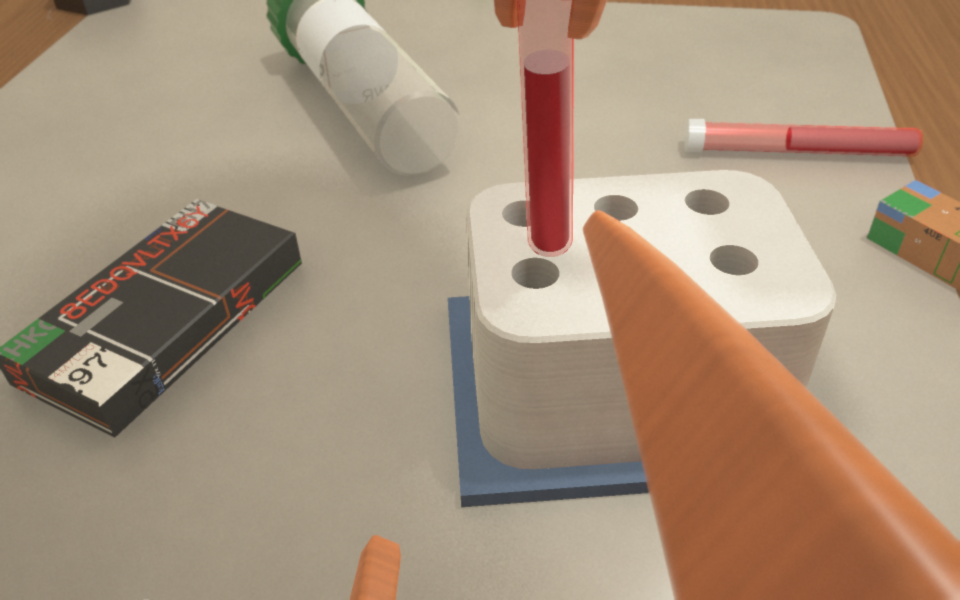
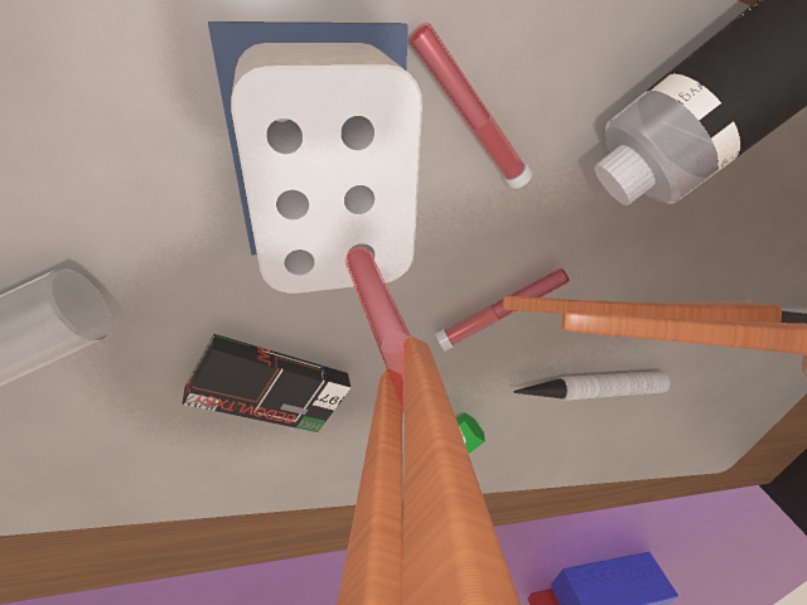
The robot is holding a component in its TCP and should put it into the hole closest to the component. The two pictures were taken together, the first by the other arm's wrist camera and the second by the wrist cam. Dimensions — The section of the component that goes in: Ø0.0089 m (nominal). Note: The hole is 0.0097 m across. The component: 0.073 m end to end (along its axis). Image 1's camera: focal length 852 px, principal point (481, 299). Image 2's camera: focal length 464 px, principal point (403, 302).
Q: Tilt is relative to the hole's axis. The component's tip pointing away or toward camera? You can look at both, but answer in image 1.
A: away

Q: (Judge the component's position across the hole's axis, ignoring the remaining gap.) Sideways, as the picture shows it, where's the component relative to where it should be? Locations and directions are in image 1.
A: Too far right

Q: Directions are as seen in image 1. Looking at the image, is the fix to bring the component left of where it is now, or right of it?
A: The fix is to bring it left.

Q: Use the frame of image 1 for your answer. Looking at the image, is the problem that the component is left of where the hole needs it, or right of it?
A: It's right of it.

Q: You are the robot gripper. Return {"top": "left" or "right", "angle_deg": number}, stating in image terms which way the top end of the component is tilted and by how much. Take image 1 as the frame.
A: {"top": "left", "angle_deg": 3}

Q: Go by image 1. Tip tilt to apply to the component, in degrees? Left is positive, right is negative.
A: +3°

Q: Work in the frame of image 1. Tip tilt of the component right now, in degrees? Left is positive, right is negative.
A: -3°

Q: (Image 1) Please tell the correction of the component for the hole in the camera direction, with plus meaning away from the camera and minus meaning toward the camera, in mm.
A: -2 mm
